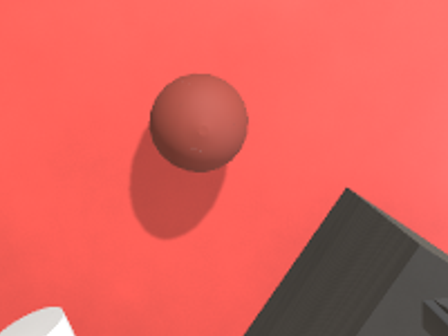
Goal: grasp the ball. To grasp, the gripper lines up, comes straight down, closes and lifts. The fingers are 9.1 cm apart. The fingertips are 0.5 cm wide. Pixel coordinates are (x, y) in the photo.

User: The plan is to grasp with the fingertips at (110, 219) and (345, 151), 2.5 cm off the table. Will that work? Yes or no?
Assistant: No
